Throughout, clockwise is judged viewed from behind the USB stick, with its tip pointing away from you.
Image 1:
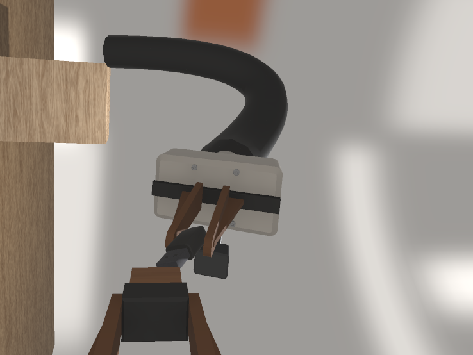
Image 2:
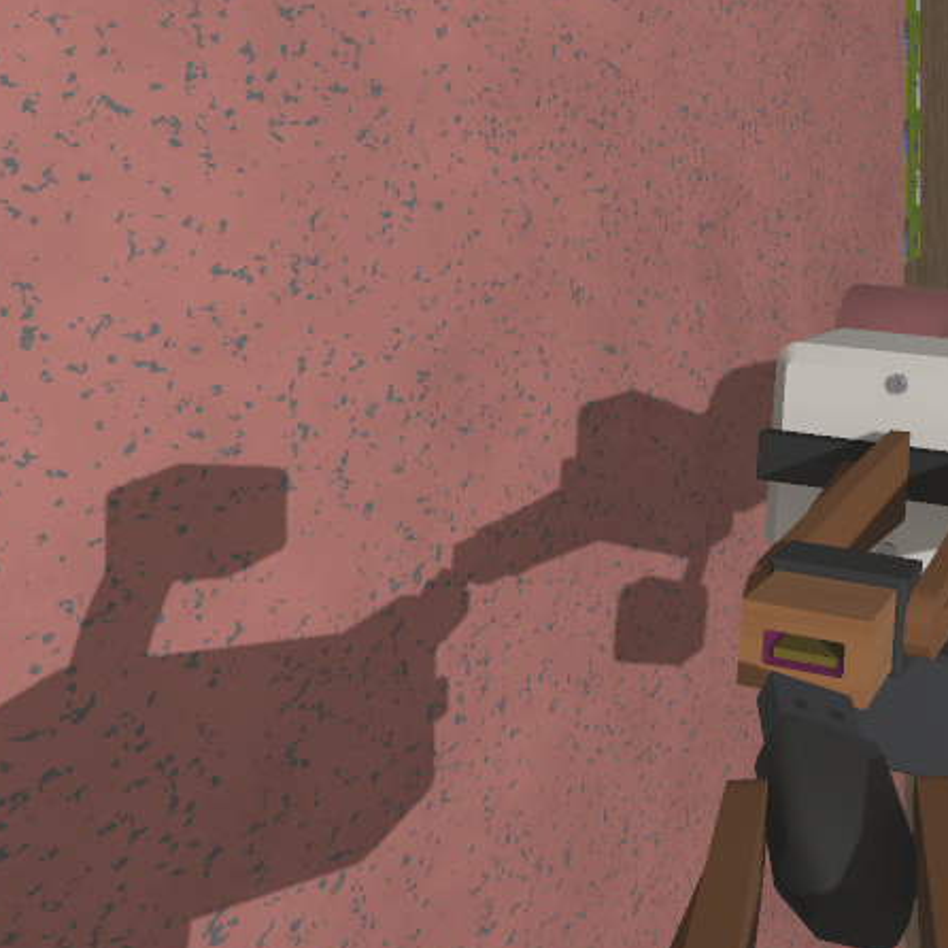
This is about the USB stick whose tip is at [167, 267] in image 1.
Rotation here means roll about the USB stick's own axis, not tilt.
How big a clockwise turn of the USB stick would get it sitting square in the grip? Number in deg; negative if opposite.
-27.0
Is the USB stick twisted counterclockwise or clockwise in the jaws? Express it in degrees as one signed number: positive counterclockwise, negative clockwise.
-27.0
